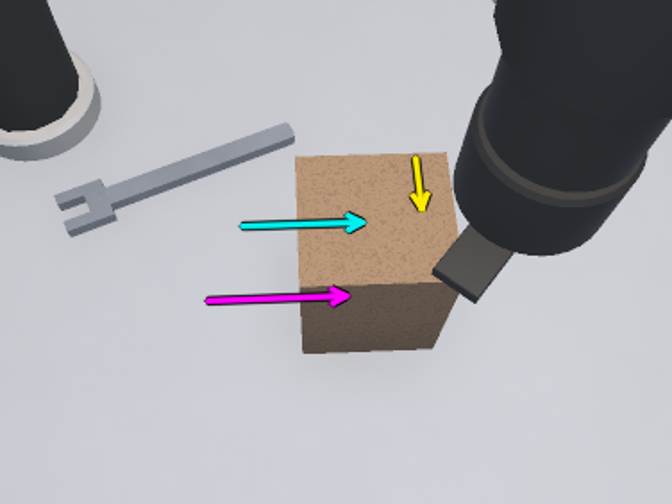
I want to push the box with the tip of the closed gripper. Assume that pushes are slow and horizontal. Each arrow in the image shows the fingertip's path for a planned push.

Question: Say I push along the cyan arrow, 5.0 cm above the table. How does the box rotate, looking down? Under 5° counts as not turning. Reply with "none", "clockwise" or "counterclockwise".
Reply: clockwise
